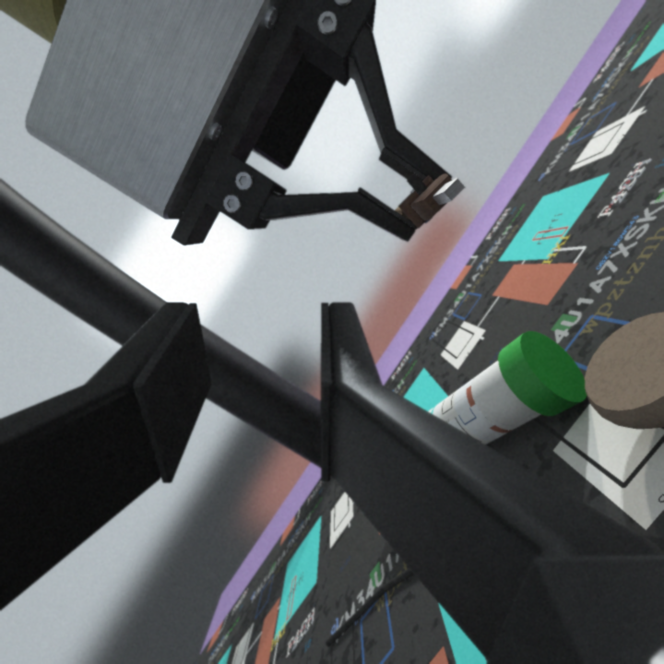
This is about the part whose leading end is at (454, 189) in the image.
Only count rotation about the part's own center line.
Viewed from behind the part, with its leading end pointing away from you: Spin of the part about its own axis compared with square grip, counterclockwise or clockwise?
counterclockwise

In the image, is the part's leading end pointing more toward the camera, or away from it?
toward
